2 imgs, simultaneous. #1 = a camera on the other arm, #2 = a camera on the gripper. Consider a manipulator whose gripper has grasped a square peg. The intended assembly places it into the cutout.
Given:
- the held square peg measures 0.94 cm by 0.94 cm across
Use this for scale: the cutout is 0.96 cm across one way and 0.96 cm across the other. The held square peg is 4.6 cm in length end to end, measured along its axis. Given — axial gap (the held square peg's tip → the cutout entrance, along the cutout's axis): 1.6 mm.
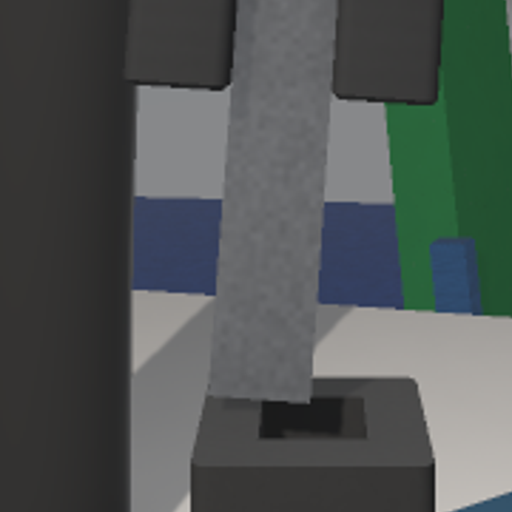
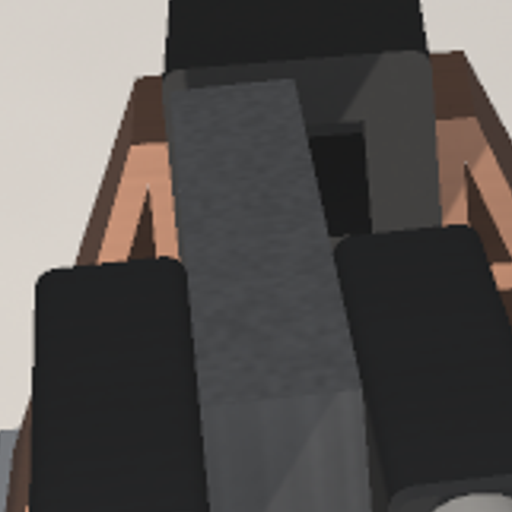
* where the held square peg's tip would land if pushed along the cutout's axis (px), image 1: x=261, y=398
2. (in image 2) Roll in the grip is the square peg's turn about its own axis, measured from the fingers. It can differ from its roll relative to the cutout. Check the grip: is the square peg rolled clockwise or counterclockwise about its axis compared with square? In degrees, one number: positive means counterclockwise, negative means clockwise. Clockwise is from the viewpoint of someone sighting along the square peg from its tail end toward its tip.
0
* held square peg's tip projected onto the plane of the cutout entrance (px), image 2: x=236, y=133
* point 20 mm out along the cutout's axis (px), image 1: x=312, y=194
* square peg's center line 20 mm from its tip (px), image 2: x=255, y=262
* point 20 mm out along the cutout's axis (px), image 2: x=311, y=308
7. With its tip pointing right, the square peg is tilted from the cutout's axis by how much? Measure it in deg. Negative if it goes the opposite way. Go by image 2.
-4
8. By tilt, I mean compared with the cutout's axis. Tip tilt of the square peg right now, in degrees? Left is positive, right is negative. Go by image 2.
+4°
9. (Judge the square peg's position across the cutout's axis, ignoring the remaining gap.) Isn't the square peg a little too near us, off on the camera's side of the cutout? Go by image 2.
Yes
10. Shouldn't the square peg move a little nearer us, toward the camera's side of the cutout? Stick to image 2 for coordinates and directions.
No
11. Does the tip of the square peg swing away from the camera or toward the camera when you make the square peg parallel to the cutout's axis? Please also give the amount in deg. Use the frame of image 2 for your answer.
0°
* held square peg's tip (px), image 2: x=236, y=141
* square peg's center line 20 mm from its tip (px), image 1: x=276, y=167
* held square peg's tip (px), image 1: x=261, y=380
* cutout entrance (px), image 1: x=312, y=417
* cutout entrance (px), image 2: x=305, y=182
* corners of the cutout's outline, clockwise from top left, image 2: x=237, y=130, x=363, y=120, x=372, y=233, x=248, y=244
